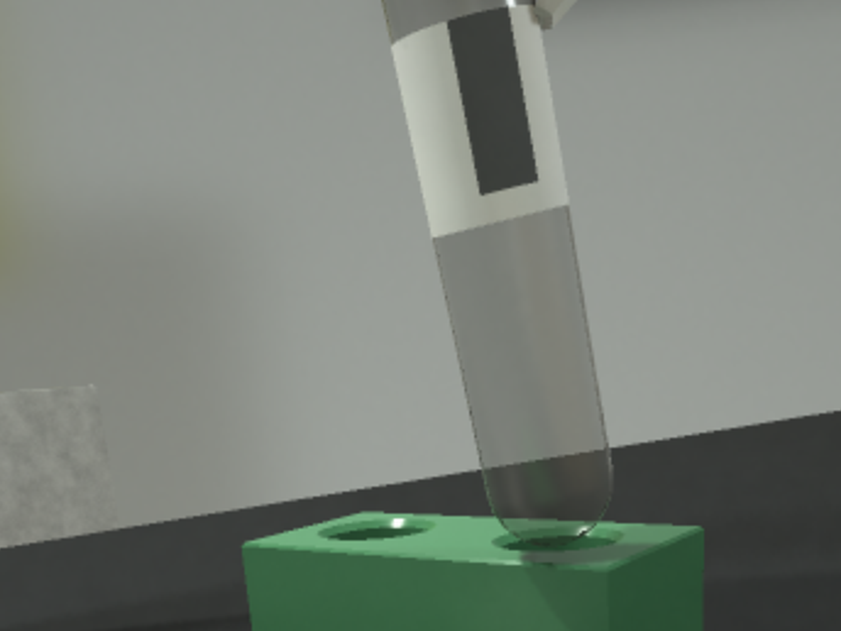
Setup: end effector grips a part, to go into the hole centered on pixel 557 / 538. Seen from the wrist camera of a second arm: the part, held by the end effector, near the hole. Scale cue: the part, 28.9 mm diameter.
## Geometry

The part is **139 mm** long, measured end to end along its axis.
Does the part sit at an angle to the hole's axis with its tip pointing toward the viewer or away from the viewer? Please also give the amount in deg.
5° away

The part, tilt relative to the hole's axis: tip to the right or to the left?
right

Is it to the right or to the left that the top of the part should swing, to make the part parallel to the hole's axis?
right

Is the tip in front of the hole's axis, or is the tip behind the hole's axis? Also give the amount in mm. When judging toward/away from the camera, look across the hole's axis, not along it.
Can't tell exactly from this view: somewhere between 33.0 mm in front and 18.0 mm in front. A closer look or another angle would help.

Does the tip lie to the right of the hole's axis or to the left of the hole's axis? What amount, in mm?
0.6 mm right
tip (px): (560, 542)
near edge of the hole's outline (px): (558, 549)
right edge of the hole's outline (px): (617, 535)
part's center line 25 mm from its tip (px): (540, 434)
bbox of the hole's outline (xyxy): [499, 528, 617, 549]
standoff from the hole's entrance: 3.2 mm
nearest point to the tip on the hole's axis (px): (557, 525)
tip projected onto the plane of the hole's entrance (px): (560, 555)
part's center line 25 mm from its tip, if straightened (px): (557, 431)
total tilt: 10°
